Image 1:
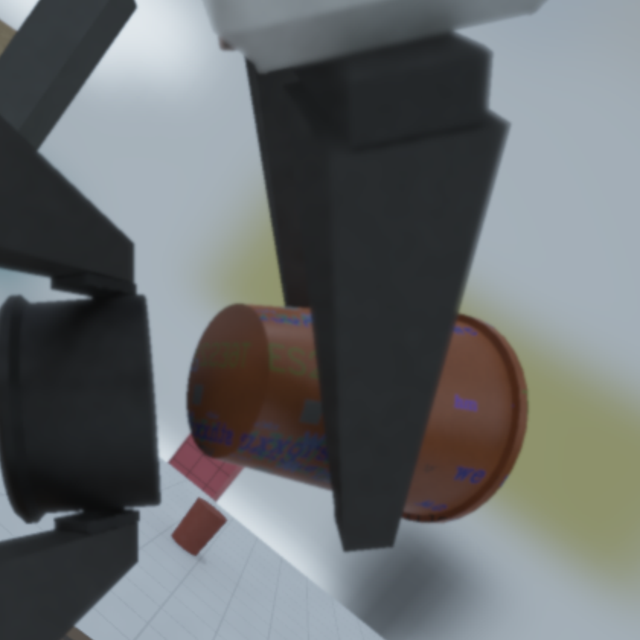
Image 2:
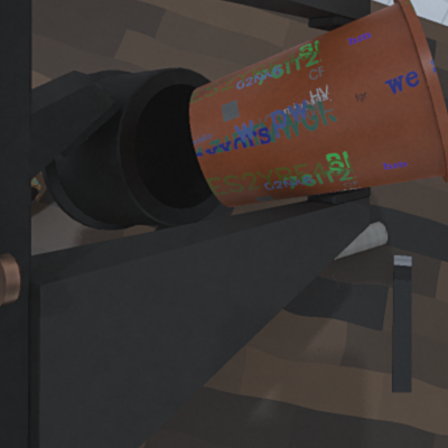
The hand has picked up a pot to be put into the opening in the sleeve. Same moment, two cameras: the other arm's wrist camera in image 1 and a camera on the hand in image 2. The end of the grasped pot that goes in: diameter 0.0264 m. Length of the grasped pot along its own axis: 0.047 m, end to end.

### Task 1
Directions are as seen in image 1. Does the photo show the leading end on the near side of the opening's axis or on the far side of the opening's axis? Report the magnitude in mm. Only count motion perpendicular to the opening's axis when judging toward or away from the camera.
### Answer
Near side, 2.2 mm

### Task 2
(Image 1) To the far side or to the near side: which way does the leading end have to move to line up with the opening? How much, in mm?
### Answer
Far side, 2.2 mm

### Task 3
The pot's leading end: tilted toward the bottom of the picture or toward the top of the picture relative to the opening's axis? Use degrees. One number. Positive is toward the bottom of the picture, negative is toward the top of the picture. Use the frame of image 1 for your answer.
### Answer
-12

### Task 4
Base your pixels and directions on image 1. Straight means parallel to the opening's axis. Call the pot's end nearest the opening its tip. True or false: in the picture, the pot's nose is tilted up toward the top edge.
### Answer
True

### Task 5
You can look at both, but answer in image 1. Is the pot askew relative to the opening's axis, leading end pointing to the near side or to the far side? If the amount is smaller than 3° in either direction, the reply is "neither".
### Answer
Near side

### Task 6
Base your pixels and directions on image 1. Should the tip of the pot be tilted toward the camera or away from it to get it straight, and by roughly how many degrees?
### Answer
Away from the camera, 24°
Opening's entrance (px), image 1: (153, 400)
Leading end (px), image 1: (223, 380)
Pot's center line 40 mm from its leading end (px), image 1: (405, 412)
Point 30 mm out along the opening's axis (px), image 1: (328, 387)
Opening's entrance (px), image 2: (186, 145)
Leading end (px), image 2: (217, 146)
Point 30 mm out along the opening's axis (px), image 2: (295, 140)
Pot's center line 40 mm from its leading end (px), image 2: (397, 96)
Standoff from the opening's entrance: 12.0 mm
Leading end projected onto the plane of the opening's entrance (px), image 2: (175, 148)
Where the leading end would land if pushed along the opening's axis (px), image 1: (152, 386)
